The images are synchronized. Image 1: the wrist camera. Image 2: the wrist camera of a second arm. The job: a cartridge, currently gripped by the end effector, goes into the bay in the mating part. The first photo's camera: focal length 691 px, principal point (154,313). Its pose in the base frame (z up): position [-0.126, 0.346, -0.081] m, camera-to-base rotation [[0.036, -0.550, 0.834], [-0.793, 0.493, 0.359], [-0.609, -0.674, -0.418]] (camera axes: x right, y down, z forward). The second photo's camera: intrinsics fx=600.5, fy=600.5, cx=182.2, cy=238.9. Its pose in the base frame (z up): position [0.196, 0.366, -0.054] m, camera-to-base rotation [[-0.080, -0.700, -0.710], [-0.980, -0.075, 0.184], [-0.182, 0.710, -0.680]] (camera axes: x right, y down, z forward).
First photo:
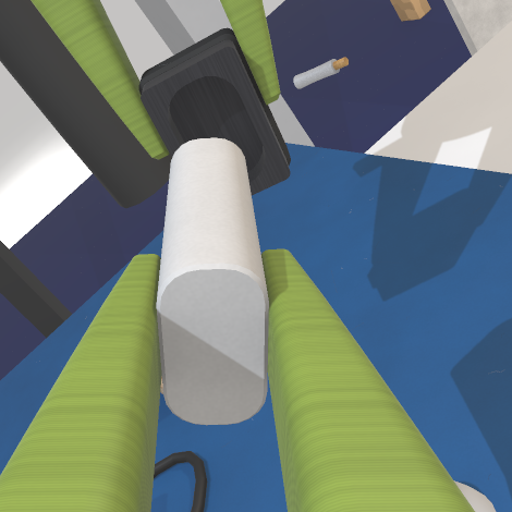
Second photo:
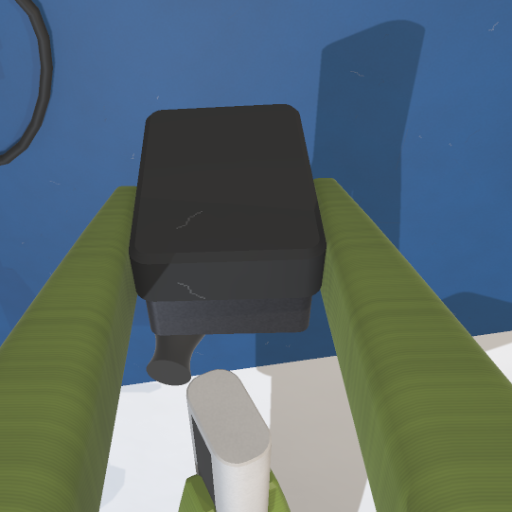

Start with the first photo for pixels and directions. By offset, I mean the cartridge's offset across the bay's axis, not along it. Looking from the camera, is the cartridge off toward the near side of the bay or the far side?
Near side
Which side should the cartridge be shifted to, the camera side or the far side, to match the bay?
The far side, 3.9 mm.
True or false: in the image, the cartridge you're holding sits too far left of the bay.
True
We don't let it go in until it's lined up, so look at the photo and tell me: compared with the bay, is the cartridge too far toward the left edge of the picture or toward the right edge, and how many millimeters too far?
Toward the left edge, 3.2 mm
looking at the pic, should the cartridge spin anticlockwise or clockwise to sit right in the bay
anticlockwise
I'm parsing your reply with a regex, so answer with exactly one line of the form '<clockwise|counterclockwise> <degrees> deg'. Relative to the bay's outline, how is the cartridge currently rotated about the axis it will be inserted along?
clockwise 24 deg
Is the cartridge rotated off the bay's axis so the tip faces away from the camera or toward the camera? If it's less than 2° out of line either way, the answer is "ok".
ok
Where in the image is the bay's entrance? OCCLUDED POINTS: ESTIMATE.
(217,136)
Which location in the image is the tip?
(209,203)
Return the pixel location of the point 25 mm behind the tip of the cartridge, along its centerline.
(210,249)
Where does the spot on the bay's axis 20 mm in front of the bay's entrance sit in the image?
(218,157)
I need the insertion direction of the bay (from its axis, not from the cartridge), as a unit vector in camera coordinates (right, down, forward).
[0.05, -0.53, 0.85]
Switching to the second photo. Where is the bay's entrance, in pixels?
(226,251)
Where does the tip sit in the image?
(227,413)
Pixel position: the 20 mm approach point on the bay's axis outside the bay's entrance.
(228,307)
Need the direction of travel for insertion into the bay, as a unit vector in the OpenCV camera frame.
[-0.07, -0.72, -0.69]
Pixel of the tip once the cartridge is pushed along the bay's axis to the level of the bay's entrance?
(220,267)
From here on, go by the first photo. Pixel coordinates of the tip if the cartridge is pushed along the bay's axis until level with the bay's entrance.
(206,125)
